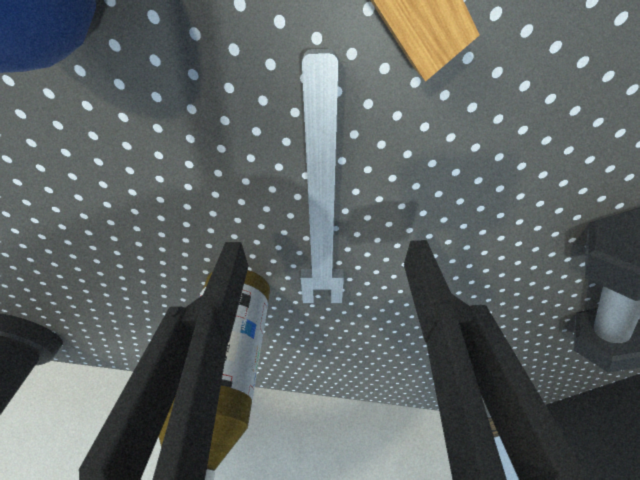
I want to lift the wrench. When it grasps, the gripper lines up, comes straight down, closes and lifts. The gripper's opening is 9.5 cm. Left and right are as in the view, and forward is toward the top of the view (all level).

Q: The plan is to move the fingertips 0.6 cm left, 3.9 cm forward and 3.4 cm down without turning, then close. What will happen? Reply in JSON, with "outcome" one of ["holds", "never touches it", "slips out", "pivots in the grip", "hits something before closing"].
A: {"outcome": "holds"}

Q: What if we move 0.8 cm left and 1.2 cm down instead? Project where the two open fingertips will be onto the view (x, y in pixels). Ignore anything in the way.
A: (236, 241) and (389, 239)

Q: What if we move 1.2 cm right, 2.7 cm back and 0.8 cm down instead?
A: (272, 273) and (413, 272)
